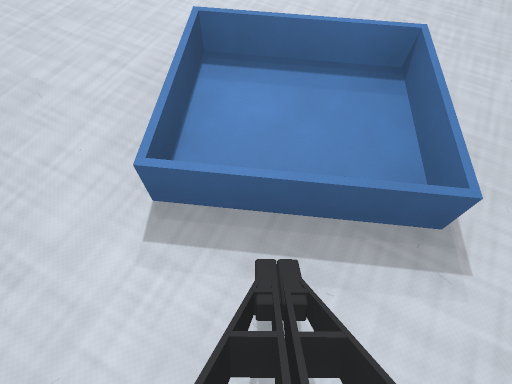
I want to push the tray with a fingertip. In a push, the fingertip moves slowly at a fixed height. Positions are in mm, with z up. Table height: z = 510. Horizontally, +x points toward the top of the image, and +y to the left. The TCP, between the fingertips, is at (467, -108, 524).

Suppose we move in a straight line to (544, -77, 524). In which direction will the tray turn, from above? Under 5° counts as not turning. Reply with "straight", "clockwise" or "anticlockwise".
clockwise

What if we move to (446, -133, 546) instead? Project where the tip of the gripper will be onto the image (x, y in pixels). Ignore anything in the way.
(368, 314)
